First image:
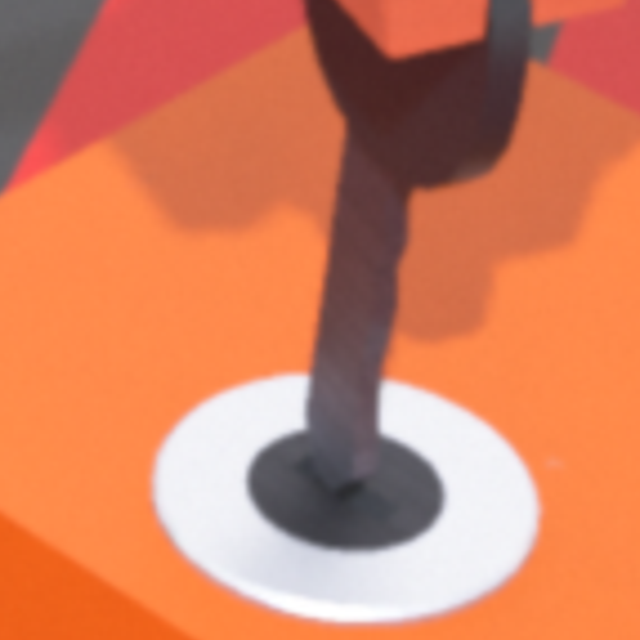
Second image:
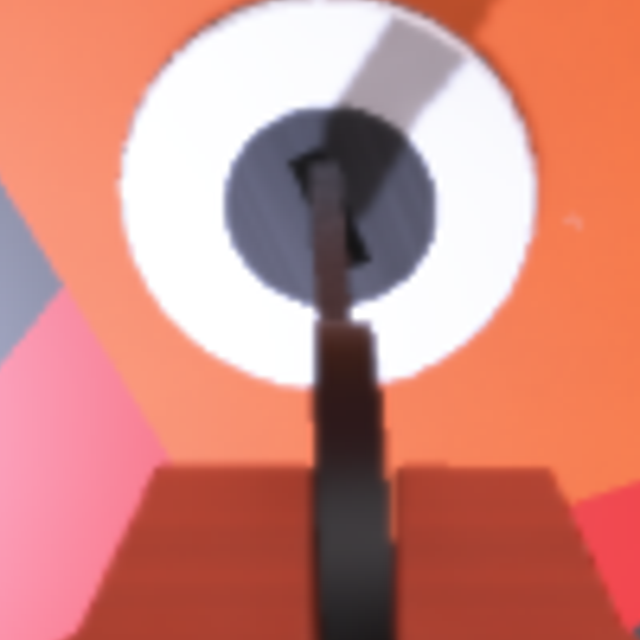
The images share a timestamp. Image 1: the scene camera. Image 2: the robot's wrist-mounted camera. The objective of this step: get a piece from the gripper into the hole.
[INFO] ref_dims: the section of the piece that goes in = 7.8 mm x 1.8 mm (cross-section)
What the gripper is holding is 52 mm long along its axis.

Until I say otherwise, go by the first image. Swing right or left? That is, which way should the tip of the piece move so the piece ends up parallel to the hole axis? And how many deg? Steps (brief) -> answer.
Tip at (335, 479)
30 mm back along its center line: (390, 119)
If it were straight, that would be at (379, 121)
The difference has a component of 10.6 px right
At about 15.62 px/mm, that's 10.6 / 15.62 = 0.7 mm
Its rear end leans asin(0.7 / 30) = 1° that way, so its tip points left
=> Right, 1°
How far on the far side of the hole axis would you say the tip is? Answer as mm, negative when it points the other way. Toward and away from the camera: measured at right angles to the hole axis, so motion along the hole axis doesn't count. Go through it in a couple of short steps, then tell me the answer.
The first image: tip at (335, 479), hole at (345, 488)
The second image: tip at (324, 199), hole at (330, 211)
Let g be the gap along the axis, d the offset away from the first image's camera, and s the offset to the right in the first image
s ≈ -0.8 mm
In the first image it looks 0.5 mm out along the axis: 0.78 g + 0.63 d = 0.5
In the second image it looks -0.7 mm out along the axis: 0.45 g - 0.77 d + 0.46 s = -0.7
Solving: g = 0.2 mm, d = 0.5 mm
=> 0.5
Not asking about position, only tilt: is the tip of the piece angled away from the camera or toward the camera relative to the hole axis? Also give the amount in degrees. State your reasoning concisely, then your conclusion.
Tip at (335, 479)
30 mm back along its center line: (390, 119)
If it were straight, that would be at (379, 121)
The difference has a component of 2.9 px away from the camera
At about 8.63 px/mm, that's 2.9 / 8.63 = 0.3 mm
Its rear end leans asin(0.3 / 30) = 1° that way, so its tip points toward the camera
=> Toward, 1°
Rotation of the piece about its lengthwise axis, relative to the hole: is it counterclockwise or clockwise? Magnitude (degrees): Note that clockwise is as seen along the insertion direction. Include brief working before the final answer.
Across its tip, its midline runs from (323, 482) to (347, 477)
Matched to the hole, that would run from (326, 485) to (343, 474)
So it's rolled about 23° clockwise
=> Clockwise, 23°
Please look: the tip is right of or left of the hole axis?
Left
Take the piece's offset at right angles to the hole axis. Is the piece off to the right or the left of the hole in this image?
The left
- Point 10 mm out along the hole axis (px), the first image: (359, 373)
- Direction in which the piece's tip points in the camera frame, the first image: [-0.02, 0.80, 0.60]
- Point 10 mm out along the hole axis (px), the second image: (331, 291)
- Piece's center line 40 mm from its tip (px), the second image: (350, 604)
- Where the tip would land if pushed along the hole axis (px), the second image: (324, 198)
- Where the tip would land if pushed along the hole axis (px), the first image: (335, 481)
